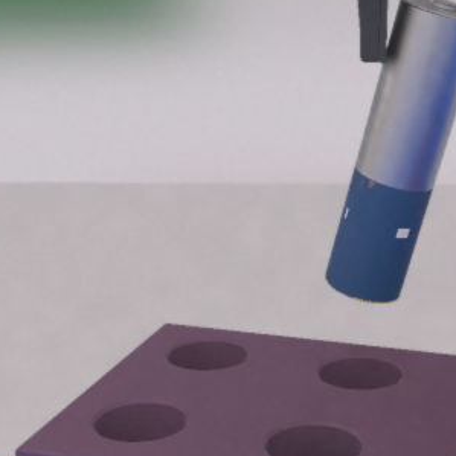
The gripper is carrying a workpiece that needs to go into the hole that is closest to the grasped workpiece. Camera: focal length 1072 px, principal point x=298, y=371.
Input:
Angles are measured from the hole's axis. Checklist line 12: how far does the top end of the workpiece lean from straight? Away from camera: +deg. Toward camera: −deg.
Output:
-4°
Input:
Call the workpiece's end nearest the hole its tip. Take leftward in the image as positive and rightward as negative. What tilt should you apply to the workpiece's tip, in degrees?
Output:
-14°
